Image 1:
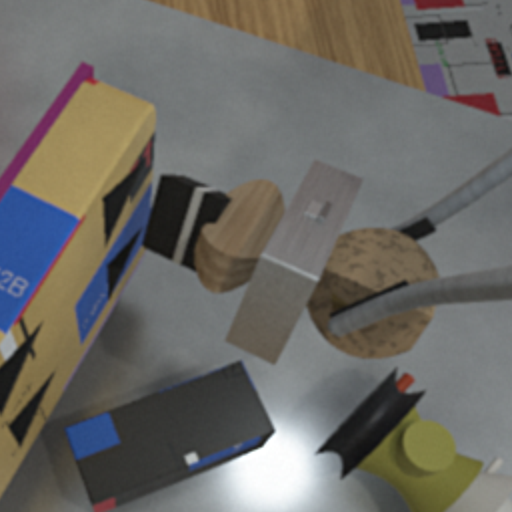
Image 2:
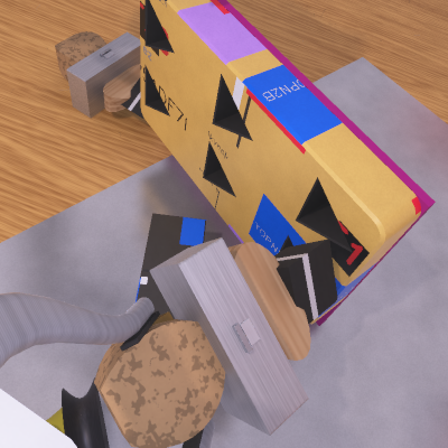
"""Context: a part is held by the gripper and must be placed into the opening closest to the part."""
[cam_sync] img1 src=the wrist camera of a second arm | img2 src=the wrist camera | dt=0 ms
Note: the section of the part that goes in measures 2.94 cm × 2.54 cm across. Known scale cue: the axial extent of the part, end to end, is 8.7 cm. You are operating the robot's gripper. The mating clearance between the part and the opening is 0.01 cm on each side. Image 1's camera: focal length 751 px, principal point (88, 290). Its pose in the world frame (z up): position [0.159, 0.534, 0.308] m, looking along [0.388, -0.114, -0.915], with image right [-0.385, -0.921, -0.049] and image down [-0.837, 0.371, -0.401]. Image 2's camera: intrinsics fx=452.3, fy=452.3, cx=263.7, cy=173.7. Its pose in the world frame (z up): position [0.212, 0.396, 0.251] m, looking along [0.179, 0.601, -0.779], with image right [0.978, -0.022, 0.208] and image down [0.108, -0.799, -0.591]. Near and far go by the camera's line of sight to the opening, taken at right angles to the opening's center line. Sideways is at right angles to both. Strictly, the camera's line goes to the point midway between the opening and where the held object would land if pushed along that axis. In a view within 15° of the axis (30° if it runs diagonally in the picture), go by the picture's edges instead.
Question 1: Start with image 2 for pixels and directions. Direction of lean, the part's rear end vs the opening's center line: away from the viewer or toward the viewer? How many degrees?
1° toward
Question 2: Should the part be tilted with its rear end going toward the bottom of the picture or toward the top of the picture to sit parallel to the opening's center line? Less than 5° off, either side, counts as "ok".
ok
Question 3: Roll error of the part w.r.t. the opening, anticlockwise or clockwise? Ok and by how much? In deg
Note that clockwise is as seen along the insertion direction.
25° clockwise
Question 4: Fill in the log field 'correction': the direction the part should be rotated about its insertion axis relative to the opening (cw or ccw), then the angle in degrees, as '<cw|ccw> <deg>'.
ccw 25
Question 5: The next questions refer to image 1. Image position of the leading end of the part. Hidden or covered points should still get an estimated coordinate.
(160, 198)
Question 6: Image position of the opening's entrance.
(118, 201)
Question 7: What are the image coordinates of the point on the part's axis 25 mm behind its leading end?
(232, 229)
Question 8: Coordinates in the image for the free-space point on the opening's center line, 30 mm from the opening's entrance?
(206, 243)
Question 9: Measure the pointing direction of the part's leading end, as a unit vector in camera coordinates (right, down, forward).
[-0.87, -0.42, 0.24]
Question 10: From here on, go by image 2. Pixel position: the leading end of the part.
(318, 261)
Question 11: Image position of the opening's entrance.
(320, 217)
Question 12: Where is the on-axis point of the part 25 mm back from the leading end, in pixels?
(270, 296)
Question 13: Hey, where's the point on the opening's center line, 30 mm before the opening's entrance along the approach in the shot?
(262, 254)
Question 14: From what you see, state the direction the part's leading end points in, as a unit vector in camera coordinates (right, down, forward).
[0.75, -0.41, 0.52]
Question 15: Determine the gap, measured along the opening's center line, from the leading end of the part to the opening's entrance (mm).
8.7
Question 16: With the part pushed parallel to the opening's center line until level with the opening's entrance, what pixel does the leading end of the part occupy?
(333, 250)
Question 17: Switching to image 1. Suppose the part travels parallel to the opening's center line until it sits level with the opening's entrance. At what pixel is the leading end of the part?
(136, 186)
